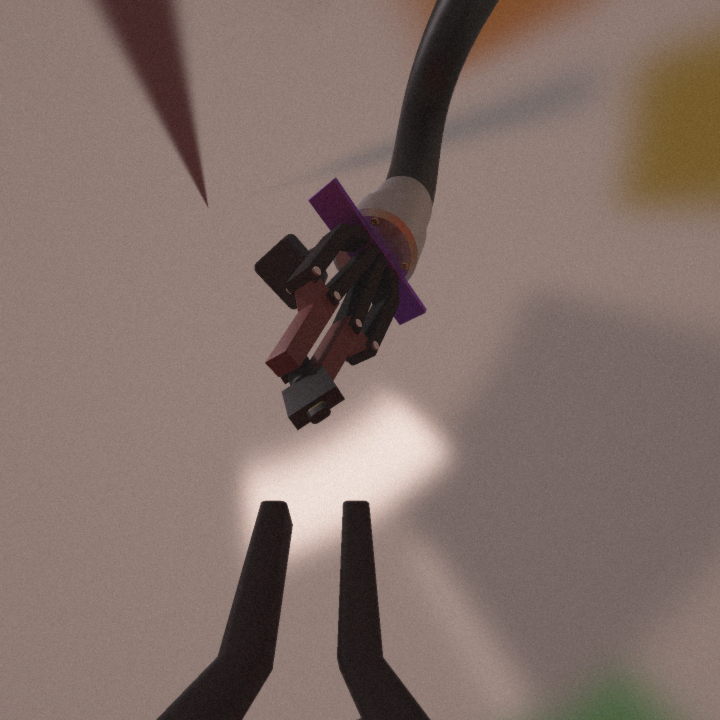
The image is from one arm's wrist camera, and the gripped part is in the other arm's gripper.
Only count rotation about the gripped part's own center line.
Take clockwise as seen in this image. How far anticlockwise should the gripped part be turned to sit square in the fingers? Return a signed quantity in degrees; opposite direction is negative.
8

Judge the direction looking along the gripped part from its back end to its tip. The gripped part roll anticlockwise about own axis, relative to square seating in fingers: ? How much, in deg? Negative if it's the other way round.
8
